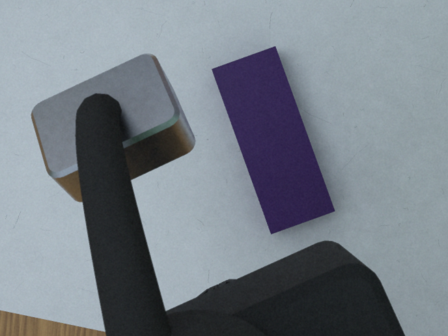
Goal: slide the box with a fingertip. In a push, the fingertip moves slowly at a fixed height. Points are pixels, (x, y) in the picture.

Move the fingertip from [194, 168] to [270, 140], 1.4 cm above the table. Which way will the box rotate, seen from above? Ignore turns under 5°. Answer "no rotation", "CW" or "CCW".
no rotation
